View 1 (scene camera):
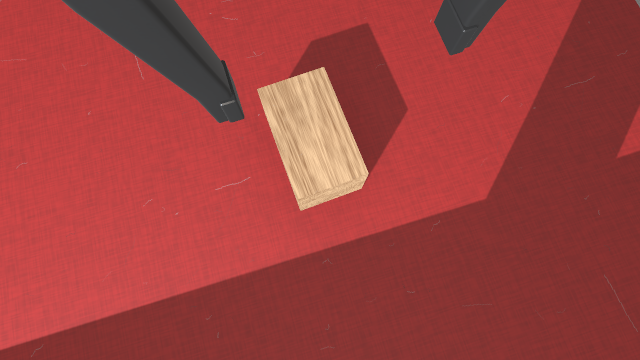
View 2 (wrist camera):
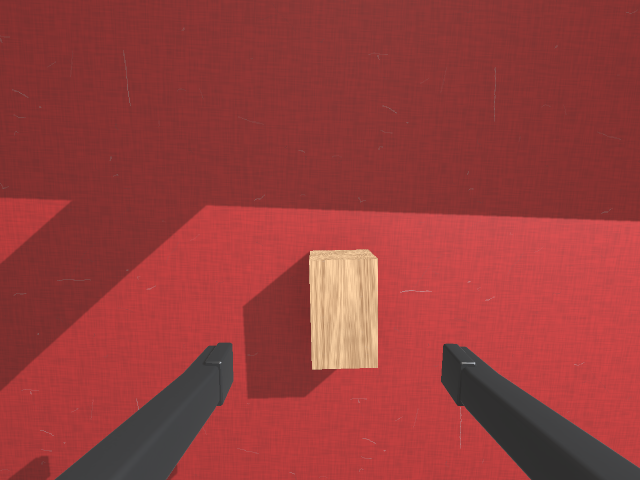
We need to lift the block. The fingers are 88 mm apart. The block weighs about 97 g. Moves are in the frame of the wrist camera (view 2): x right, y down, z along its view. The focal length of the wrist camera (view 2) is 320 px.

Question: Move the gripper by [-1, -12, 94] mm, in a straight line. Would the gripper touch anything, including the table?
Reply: No.

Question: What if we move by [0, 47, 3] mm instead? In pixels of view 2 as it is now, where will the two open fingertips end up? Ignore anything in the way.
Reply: [234, 468] and [439, 468]
